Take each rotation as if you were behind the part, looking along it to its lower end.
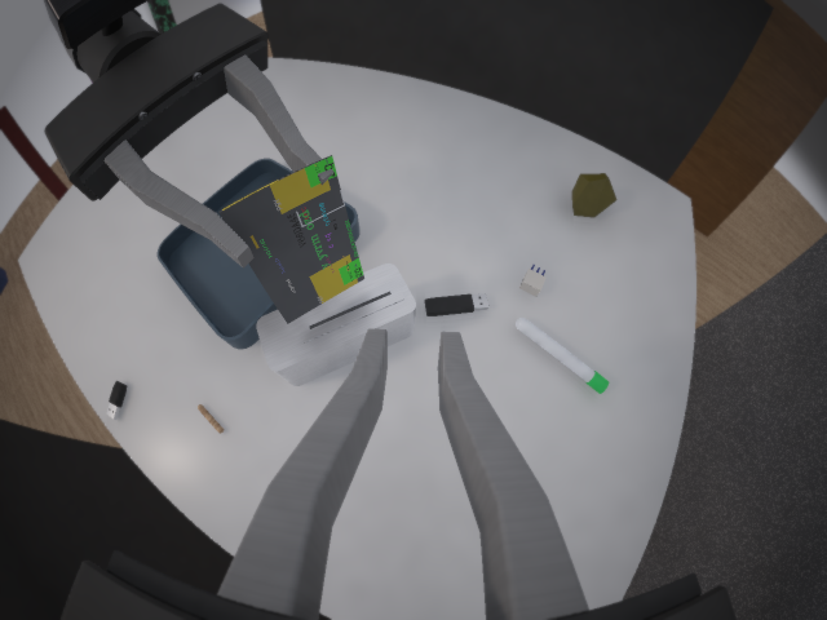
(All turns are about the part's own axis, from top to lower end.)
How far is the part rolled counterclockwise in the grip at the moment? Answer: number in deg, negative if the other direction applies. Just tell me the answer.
-16
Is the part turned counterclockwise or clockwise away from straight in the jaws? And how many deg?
Clockwise, 16°
